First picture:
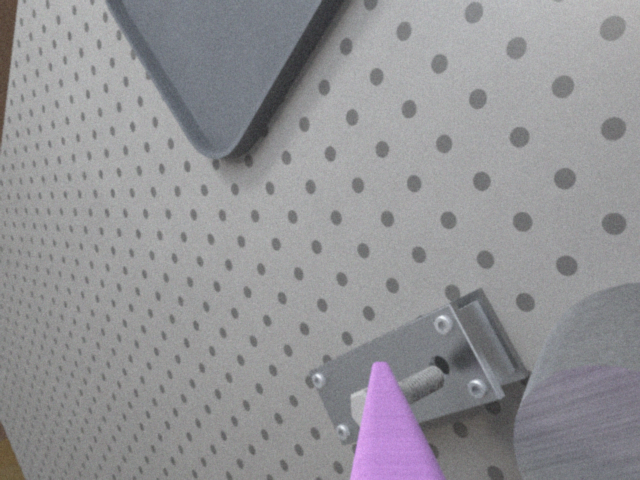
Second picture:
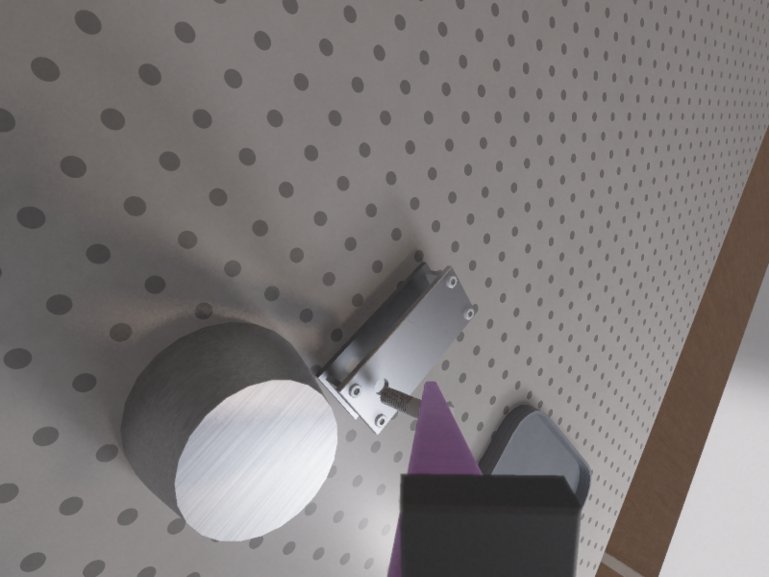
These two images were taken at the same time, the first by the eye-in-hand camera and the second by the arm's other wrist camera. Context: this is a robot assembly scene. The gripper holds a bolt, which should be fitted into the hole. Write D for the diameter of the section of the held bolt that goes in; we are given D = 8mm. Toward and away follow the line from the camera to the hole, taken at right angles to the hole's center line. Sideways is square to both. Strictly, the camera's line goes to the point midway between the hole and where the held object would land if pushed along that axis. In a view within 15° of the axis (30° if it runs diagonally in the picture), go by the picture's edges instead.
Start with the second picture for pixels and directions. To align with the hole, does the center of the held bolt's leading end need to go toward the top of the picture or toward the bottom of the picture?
up
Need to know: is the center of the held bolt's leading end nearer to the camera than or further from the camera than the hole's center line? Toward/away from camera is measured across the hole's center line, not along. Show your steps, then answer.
The second picture: leading end at (385, 395), hole at (381, 386)
The first picture: leading end at (436, 377), hole at (439, 366)
Let g be the gap along the axis, d the offset away from the second picture's camera, and s the offset downward in the second picture
s ≈ 2.4 mm
In the second picture it looks 3.3 mm out along the axis: 0.68 g + 0.73 d - 0.01 s = 3.3
In the first picture it looks 2.2 mm across the axis (down is positive): -0.99 d - 0.11 s = 2.2
Solving: g = 7.6 mm, d = -2.5 mm
Final answer: nearer
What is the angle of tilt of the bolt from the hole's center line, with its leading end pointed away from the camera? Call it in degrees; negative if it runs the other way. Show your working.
If it were straight, the bolt would be seen about 44° from end-on
It's seen about 50° from end-on
Its back end leans 50 - 44 = 6° further from the camera, so its leading end points nearer to the camera
Final answer: -6
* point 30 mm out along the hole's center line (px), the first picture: (388, 400)
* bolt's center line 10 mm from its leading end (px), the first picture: (416, 387)
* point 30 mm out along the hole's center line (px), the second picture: (424, 411)
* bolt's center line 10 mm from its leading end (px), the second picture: (401, 401)
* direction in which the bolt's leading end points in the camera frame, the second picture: [-0.71, -0.12, 0.70]
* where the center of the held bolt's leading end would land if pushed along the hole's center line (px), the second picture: (375, 389)
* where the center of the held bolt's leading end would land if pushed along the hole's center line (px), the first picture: (448, 369)
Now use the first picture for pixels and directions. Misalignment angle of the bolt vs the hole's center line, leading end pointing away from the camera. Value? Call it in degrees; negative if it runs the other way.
-6
